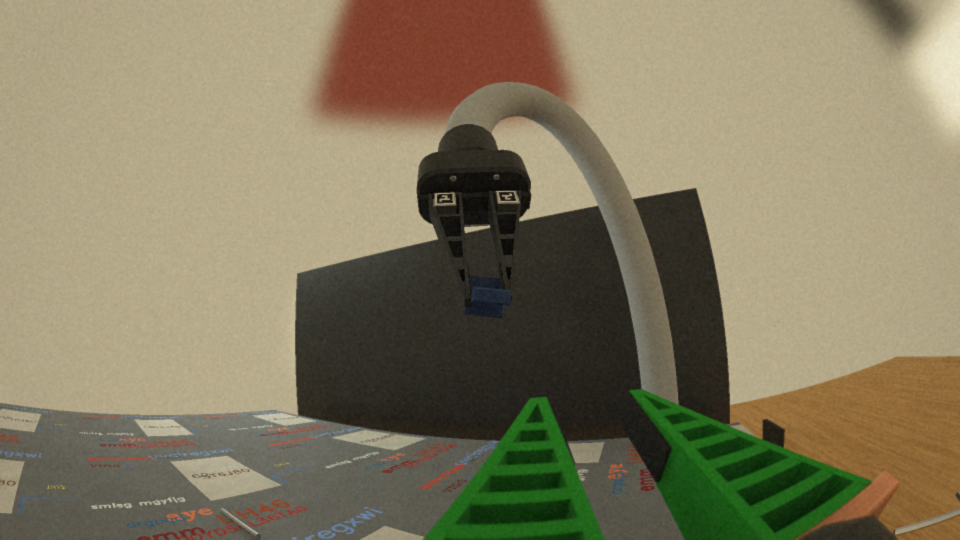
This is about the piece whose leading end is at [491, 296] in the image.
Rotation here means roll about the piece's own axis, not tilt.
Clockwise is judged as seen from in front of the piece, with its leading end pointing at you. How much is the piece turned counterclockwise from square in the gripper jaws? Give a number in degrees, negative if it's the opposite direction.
-9.2
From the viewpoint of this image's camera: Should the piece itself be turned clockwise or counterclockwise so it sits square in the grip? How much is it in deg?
9.2 deg counterclockwise
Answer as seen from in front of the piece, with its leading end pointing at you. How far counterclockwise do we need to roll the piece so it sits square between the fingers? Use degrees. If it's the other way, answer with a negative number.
9.2
